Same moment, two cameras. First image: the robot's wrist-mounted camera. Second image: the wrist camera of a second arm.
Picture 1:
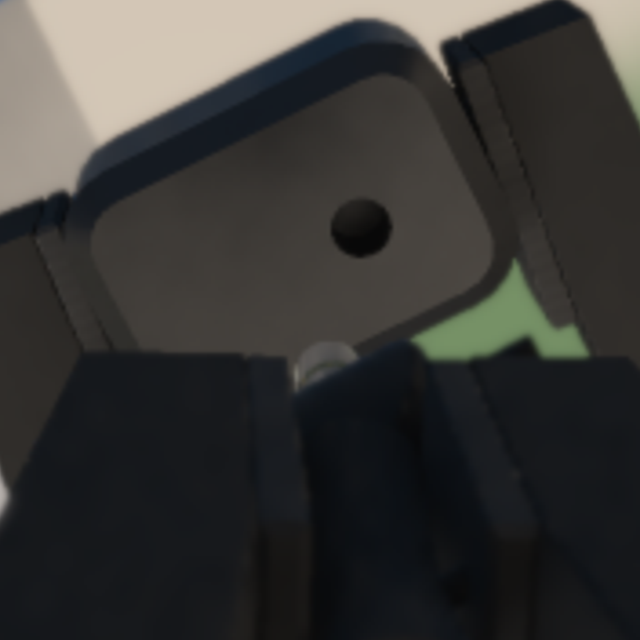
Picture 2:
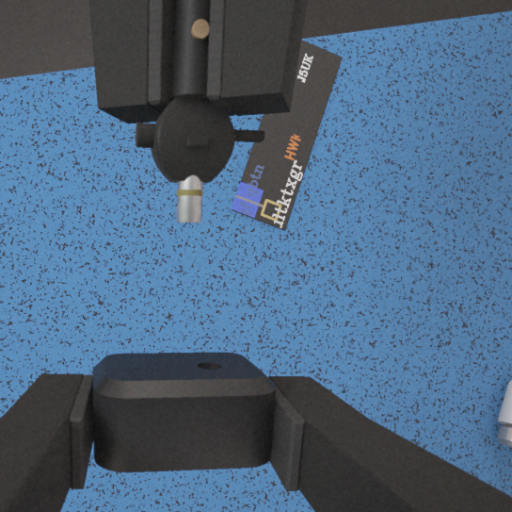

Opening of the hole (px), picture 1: (361, 228)
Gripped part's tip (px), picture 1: (329, 372)
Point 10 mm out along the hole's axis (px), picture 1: (372, 260)
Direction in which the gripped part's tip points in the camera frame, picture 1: [0.00, -0.24, 0.97]
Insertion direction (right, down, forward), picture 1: [0.00, -0.24, 0.97]
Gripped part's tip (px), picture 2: (188, 222)
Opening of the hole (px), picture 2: (209, 366)
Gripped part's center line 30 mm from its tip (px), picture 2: (195, 33)
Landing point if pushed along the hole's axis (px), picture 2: (183, 367)
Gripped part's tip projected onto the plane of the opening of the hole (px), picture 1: (307, 266)

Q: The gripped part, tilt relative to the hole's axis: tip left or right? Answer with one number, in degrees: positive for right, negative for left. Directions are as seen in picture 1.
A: 0.0

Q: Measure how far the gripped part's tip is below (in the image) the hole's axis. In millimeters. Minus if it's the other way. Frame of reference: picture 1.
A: 3.1

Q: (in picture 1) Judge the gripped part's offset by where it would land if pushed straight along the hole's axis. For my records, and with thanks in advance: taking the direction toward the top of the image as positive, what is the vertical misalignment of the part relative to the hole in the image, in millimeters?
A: -3.1 mm

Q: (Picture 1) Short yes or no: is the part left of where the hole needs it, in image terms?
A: Yes

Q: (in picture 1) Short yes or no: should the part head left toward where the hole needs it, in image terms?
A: No

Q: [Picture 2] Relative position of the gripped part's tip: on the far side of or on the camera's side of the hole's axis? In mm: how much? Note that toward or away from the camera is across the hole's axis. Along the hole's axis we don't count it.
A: Camera's side, 2.0 mm
